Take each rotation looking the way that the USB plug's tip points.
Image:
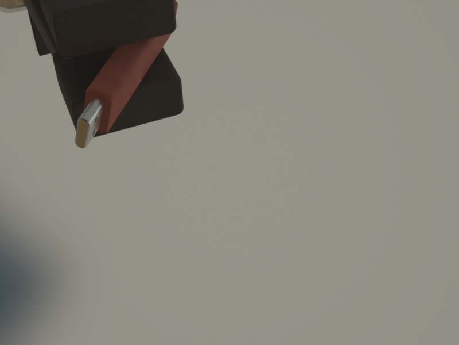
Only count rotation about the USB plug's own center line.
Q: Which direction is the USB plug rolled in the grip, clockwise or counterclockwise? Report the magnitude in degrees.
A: 15° counterclockwise
